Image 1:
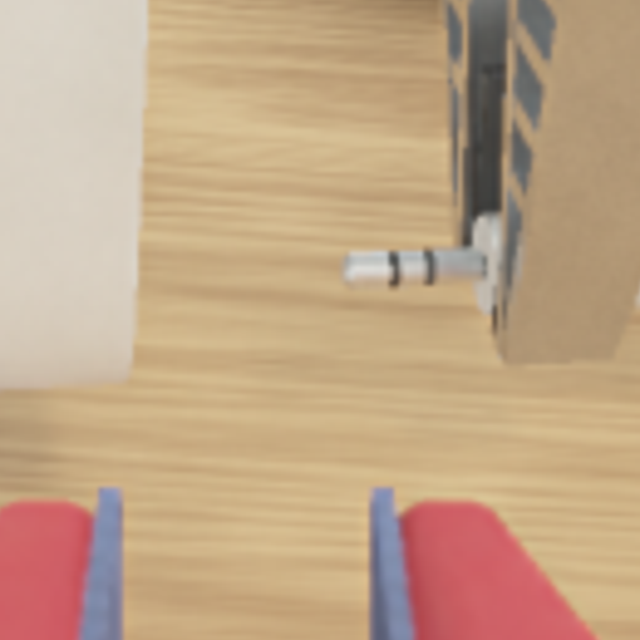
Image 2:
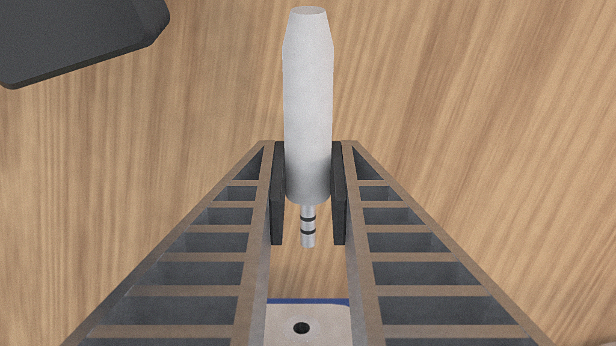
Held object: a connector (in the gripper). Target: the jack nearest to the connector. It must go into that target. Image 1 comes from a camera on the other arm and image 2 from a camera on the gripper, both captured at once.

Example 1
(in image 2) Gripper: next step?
Move the connector 1.6 mm left and 3.2 mm closer to the camera. Then guide it straight in.
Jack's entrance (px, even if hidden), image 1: [107, 244]
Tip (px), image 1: [344, 271]
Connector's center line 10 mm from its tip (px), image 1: [444, 267]
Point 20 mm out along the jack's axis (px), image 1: [313, 236]
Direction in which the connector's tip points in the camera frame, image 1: [-0.98, 0.03, -0.17]
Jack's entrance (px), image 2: [301, 328]
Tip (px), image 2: [307, 245]
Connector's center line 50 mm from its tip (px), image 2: [307, 28]
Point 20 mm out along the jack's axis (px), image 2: [301, 263]
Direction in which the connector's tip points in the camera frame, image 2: [0.00, 0.86, 0.50]
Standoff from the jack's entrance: 22.9 mm
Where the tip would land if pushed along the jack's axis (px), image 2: [308, 318]
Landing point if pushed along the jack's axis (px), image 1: [108, 281]
